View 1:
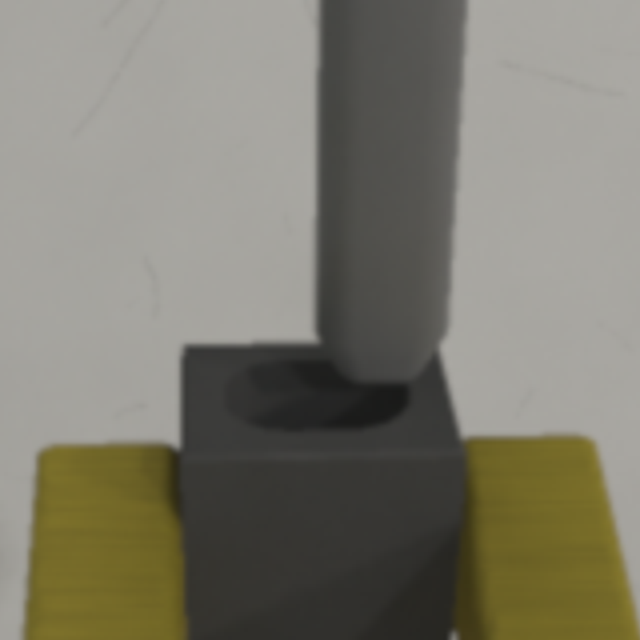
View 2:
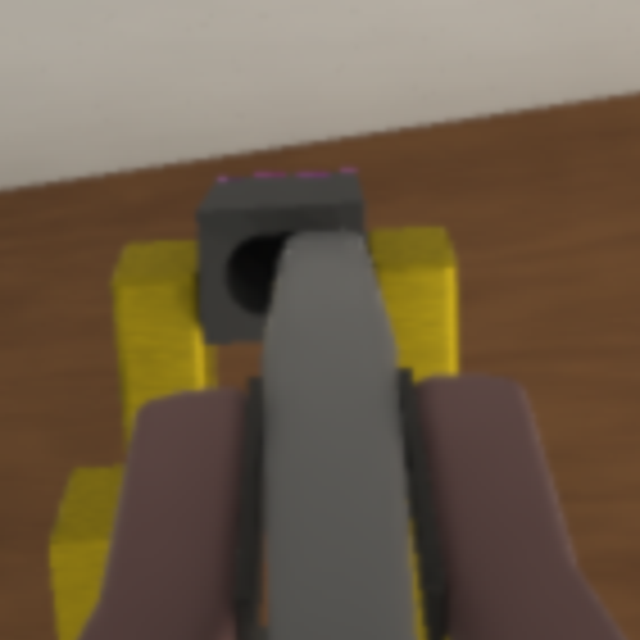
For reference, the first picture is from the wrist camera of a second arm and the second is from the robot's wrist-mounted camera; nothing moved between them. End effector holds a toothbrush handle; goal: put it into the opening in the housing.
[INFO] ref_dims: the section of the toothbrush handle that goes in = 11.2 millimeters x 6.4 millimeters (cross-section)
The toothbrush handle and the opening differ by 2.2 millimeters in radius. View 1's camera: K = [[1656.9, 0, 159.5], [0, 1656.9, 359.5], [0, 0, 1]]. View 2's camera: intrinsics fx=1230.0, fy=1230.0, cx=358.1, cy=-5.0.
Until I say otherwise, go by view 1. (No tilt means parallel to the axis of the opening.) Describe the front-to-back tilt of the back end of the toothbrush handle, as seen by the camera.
Leaning away from the camera

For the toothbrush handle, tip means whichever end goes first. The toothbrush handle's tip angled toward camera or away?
toward

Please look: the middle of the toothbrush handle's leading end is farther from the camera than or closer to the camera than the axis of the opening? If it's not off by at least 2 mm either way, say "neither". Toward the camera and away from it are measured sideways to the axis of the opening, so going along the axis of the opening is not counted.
Farther

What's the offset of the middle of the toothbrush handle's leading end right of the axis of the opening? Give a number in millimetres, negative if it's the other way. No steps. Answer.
5

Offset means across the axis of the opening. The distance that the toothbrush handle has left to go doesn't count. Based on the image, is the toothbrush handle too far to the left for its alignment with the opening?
No

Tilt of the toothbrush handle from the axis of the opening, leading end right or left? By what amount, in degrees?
0°

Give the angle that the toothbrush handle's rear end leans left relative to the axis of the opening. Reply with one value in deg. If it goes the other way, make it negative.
0

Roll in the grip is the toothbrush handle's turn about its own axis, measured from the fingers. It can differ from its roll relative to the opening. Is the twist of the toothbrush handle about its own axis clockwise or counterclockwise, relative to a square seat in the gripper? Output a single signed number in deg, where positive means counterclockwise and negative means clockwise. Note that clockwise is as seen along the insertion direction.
0
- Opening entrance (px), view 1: (315,394)
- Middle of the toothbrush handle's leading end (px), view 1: (379,370)
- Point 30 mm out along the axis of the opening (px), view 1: (322,50)
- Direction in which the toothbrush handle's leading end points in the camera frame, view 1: [0.03, 0.87, 0.49]
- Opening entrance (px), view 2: (283,273)
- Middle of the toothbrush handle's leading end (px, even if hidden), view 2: (324,252)
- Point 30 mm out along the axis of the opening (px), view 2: (277,327)
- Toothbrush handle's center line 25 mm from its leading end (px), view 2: (325,282)
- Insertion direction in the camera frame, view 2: [-0.04, 0.03, 1.00]
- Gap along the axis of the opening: 1 mm
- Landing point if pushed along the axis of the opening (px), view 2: (324,251)
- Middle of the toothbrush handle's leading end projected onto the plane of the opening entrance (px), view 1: (379,375)

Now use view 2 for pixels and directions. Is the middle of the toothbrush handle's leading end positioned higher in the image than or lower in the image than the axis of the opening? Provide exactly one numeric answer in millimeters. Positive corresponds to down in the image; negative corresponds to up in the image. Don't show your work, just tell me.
-3
